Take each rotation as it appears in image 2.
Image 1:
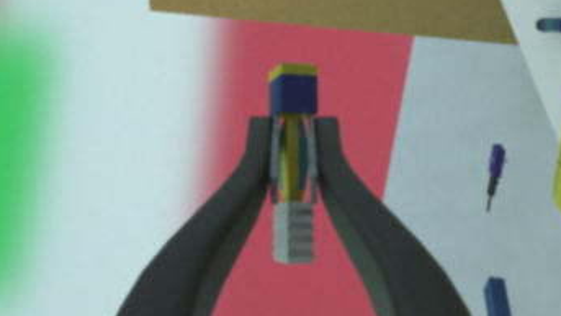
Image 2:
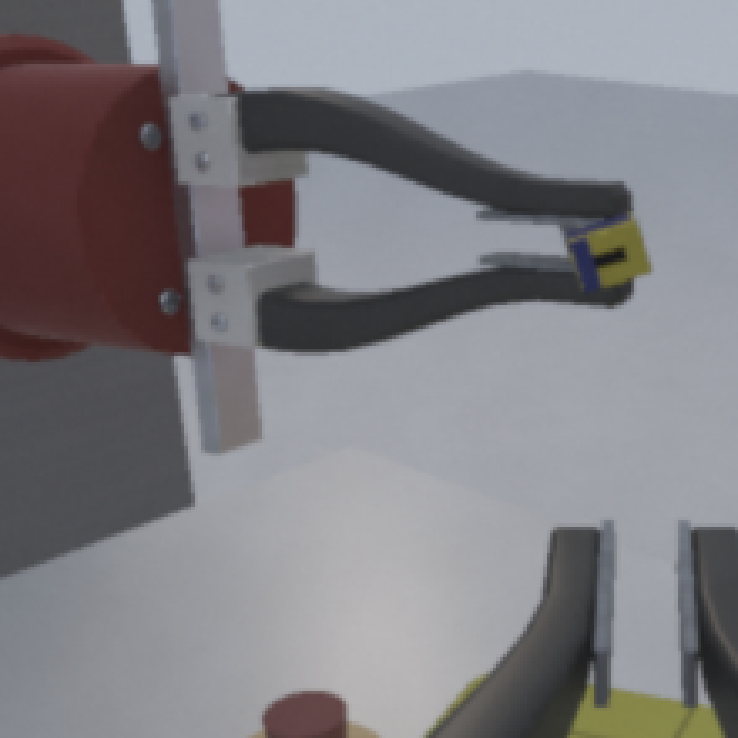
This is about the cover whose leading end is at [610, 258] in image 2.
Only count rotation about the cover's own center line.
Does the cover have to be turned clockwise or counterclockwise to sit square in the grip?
Clockwise
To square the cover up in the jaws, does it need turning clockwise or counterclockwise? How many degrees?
Clockwise, 16°
